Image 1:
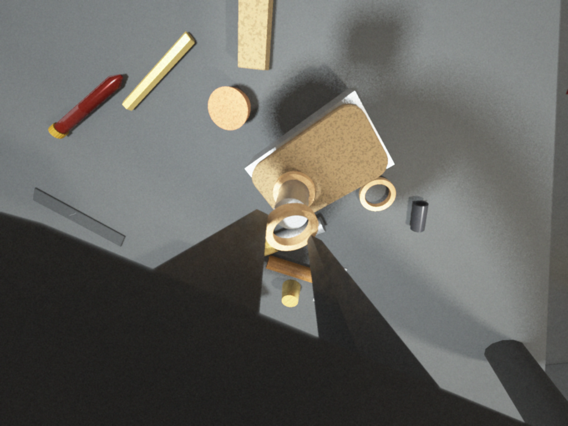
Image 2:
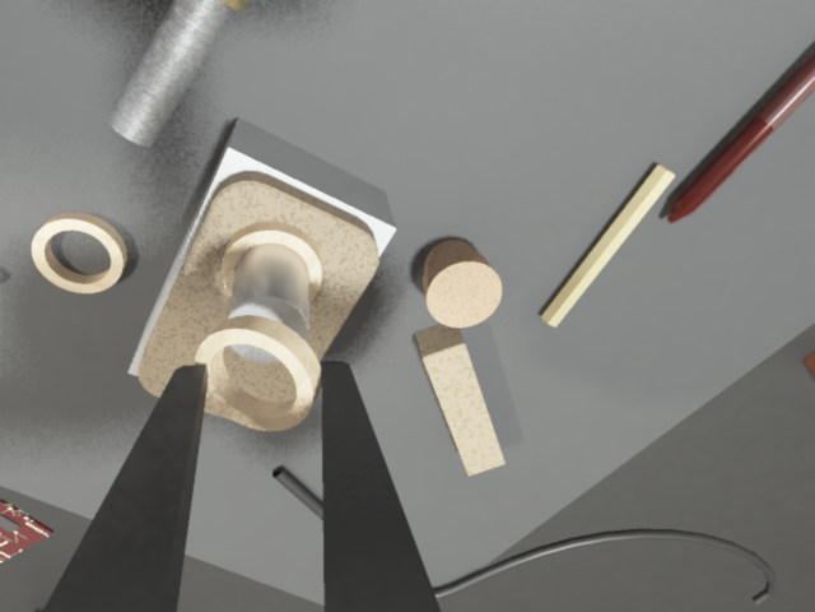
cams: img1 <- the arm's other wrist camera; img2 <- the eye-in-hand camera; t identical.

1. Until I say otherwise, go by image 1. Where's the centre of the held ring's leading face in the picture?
x=289, y=223
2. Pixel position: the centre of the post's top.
x=290, y=214
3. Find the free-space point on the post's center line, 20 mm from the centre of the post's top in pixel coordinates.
x=287, y=232
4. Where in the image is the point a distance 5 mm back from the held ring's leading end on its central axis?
x=292, y=229
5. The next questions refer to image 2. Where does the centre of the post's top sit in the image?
x=267, y=331
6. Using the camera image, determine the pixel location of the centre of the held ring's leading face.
x=264, y=366
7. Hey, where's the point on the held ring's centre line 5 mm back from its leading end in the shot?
x=255, y=379
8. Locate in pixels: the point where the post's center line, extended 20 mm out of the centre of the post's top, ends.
x=262, y=382
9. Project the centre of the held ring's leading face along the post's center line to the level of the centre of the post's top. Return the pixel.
x=267, y=335
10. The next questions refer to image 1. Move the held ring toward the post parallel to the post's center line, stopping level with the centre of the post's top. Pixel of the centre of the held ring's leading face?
x=291, y=212
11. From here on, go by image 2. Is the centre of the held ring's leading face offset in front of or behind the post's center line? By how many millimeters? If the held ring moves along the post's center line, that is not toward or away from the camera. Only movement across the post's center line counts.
1.3 mm behind
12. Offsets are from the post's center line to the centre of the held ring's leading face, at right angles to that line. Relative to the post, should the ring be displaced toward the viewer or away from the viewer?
Toward the viewer
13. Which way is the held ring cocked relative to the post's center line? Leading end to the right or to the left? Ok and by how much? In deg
21 deg right
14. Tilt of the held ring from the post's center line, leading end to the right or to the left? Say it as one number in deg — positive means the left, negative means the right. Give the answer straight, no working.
-21
